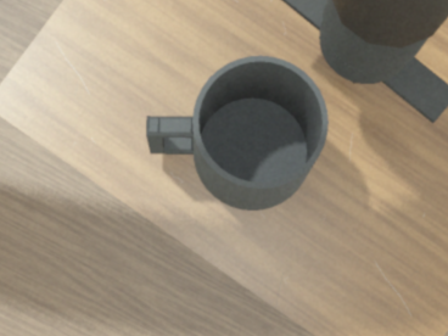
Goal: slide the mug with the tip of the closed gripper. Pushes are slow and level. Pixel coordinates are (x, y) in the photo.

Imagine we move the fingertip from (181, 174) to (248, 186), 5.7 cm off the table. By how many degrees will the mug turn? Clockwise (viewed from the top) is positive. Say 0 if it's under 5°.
-28
